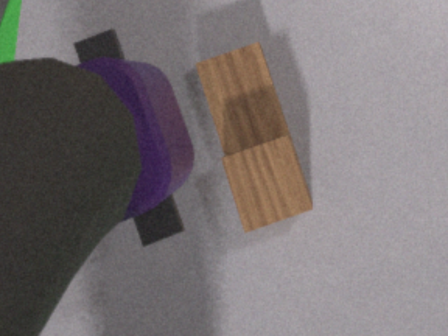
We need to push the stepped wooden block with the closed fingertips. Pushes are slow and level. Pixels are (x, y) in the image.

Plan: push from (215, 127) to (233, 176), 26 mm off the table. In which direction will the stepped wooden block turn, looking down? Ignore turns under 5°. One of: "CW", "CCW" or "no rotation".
CCW

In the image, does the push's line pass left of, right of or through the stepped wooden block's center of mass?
Left of it
